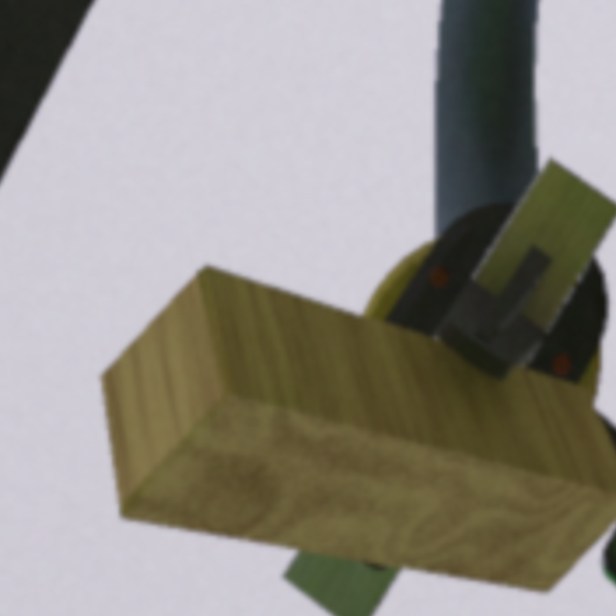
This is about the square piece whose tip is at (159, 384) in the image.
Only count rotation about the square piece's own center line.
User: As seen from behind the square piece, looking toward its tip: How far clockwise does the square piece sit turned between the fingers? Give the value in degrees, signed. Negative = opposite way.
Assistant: -21
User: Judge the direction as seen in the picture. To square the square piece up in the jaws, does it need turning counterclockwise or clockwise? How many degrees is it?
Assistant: 21° counterclockwise
